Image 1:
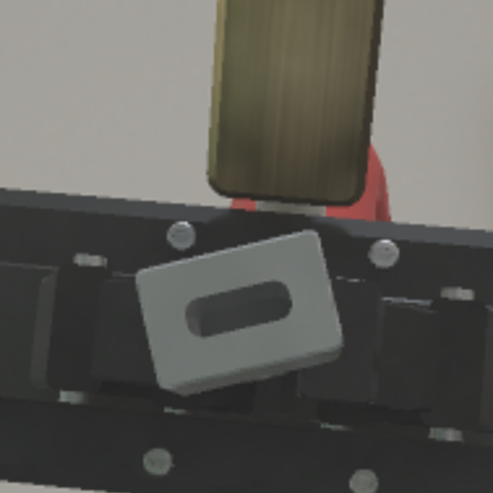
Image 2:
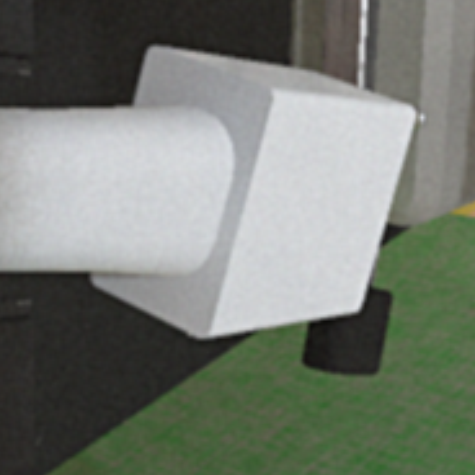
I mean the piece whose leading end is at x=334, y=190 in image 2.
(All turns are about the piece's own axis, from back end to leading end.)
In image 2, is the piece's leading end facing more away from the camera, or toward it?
away

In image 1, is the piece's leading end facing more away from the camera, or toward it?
toward

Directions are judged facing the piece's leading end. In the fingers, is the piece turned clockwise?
no

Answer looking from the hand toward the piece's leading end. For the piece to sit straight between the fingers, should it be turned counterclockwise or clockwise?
counterclockwise

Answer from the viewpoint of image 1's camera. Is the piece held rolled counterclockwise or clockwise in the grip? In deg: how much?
counterclockwise, 19 degrees

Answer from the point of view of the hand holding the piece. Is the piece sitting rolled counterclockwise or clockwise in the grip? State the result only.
clockwise
